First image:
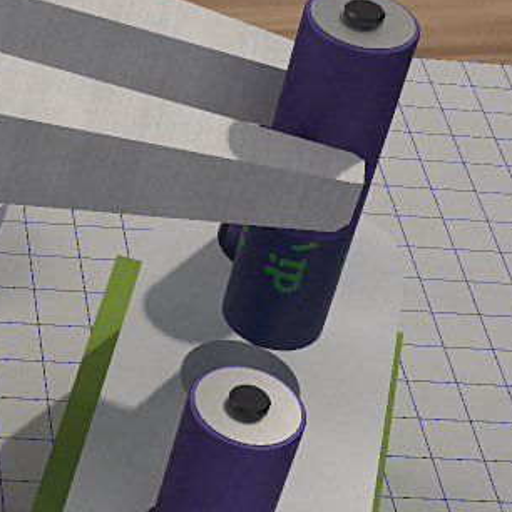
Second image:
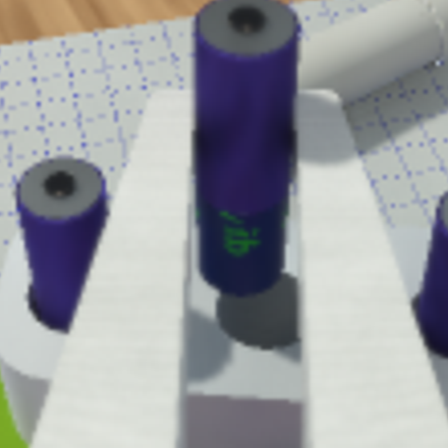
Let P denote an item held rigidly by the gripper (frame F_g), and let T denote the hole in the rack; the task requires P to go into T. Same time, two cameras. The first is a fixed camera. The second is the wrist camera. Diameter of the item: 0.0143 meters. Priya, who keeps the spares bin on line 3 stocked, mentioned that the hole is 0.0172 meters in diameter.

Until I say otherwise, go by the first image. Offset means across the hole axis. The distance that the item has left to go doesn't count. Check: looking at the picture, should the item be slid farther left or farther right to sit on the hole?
Farther left
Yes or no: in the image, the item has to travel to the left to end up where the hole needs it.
Yes
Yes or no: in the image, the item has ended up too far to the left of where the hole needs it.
No
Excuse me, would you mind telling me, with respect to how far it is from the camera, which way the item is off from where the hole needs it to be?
Too far from the camera
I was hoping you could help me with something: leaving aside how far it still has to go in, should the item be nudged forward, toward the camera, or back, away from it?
forward
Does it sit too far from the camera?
Yes.
